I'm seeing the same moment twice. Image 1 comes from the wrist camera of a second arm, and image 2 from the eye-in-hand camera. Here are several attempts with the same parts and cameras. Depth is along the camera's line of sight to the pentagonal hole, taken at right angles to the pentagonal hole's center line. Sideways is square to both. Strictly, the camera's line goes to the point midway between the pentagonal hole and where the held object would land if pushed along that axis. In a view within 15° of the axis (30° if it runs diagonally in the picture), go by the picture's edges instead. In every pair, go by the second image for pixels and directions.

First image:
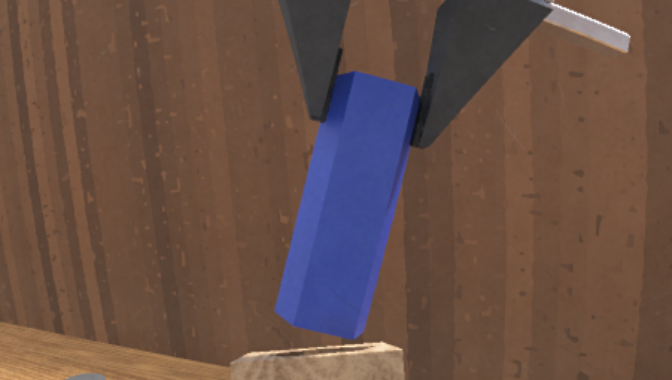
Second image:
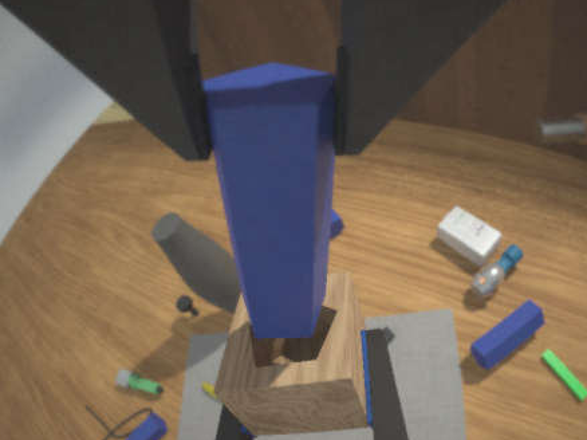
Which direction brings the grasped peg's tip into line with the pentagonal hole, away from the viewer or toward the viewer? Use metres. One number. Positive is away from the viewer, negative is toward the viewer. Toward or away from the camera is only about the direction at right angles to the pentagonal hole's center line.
-0.003

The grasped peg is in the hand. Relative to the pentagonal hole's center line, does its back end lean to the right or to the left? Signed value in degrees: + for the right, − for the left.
12

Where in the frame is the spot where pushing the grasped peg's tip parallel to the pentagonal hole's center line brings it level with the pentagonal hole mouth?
[291, 322]

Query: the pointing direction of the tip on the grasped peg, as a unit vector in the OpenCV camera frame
[0.01, 0.61, 0.80]

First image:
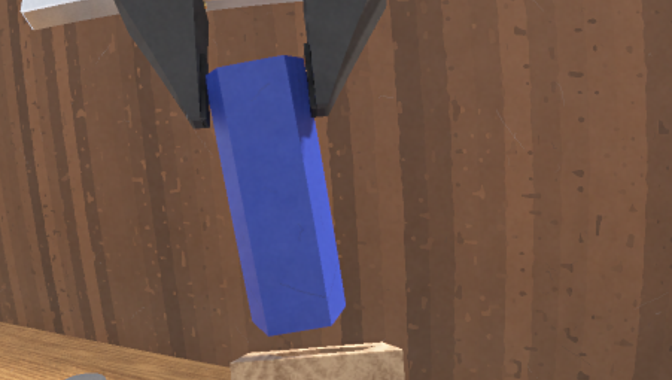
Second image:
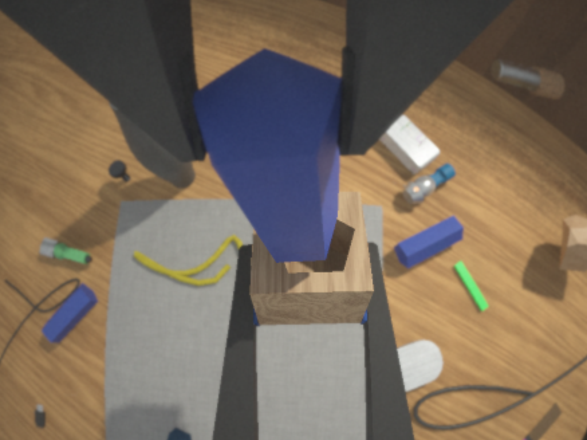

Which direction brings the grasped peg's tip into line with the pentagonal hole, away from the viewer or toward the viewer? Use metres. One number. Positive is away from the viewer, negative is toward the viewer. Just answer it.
0.002

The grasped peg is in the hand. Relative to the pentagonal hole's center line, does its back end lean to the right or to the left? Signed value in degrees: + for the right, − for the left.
-4

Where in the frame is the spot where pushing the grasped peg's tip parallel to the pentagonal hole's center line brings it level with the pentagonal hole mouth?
[299, 244]

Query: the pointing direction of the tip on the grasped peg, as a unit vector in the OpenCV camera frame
[0.09, 0.14, 0.99]
